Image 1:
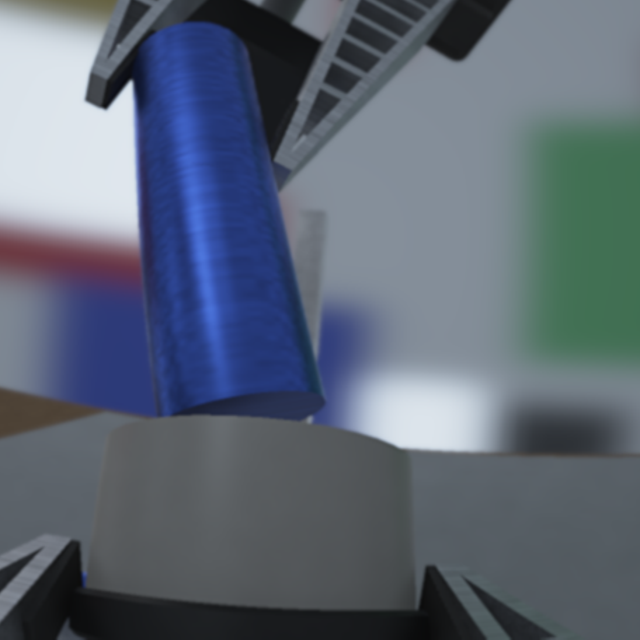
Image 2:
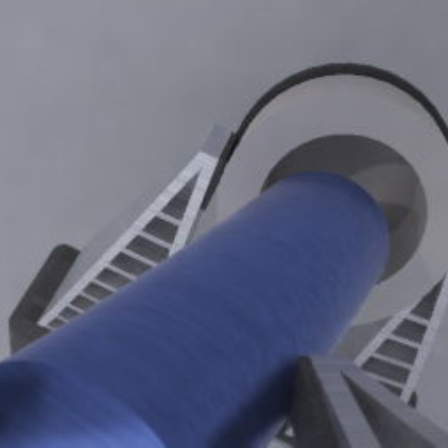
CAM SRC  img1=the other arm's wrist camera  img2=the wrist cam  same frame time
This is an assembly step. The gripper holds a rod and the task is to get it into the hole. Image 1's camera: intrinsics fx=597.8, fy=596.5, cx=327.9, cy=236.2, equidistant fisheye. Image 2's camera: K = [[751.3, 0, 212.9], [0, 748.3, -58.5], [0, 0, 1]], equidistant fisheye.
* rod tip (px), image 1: [242, 418]
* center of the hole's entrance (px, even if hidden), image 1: [257, 465]
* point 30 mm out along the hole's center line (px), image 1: [271, 280]
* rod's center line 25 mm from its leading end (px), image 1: [215, 258]
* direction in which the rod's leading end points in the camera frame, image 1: [0.22, 0.84, -0.49]
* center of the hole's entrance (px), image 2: [341, 215]
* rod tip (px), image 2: [318, 239]
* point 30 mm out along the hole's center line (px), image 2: [340, 293]
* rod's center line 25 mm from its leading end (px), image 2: [260, 300]
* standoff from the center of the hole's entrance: 5.6 mm
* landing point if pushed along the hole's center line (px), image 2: [320, 227]
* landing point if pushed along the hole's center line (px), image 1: [239, 458]
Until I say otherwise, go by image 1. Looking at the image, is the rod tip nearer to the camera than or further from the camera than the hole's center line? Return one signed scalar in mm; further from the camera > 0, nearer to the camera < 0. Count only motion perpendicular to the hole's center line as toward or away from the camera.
-3.3
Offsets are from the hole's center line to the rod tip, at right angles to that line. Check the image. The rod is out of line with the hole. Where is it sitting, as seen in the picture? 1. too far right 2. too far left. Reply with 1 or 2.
2
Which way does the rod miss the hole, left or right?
left
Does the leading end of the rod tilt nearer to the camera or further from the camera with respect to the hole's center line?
further
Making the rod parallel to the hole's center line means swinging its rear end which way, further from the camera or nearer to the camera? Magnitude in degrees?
4° further
